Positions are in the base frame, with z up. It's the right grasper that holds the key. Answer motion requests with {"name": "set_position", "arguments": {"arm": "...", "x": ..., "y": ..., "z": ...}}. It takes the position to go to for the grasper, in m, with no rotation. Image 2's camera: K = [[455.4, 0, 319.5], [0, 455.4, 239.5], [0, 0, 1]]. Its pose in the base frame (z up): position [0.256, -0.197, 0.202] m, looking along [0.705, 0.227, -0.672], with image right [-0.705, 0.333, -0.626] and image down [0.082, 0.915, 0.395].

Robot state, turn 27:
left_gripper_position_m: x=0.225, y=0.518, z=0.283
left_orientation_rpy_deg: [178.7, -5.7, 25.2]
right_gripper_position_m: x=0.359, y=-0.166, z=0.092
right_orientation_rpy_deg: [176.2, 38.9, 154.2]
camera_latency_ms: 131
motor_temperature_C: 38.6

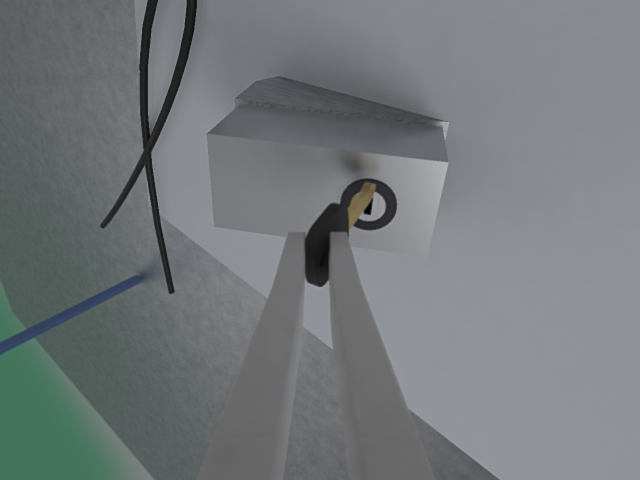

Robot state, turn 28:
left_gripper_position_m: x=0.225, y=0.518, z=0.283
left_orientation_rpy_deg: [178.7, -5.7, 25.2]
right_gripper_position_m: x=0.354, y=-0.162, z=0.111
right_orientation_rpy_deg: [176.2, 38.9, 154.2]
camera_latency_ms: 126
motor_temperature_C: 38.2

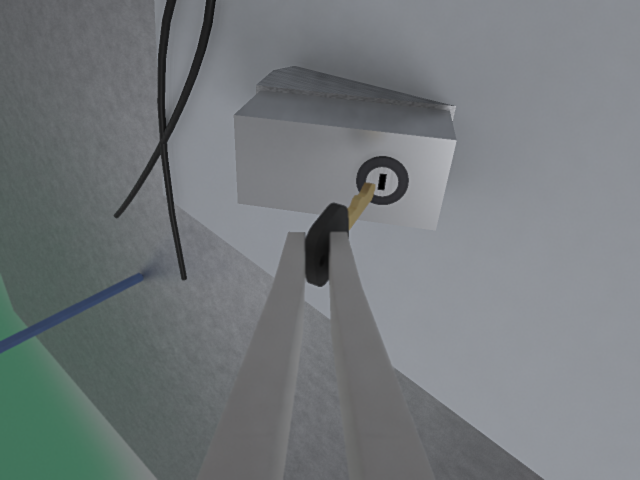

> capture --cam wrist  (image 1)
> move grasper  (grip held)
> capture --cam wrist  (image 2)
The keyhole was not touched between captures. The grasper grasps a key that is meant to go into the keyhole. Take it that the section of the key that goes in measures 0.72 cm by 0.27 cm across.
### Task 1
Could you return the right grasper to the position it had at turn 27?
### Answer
{"name": "set_position", "arguments": {"arm": "right", "x": 0.359, "y": -0.166, "z": 0.092}}
